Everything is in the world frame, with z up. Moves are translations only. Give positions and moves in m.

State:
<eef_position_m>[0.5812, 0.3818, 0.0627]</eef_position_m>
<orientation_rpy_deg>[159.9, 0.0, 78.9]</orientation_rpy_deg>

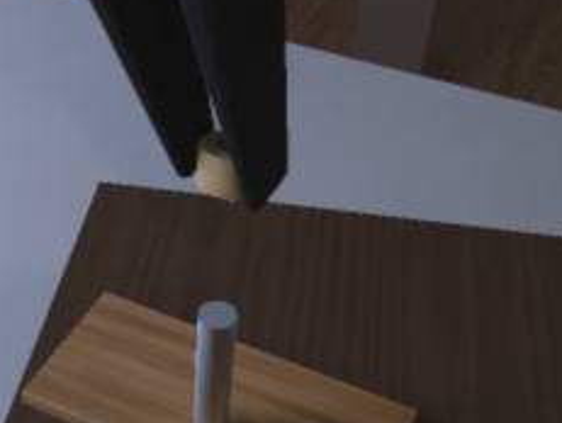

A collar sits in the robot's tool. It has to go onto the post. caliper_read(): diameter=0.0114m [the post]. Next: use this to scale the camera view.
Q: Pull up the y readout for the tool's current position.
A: 0.3818 m

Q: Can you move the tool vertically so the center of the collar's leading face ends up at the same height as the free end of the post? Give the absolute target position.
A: [0.5812, 0.3818, 0.0170]
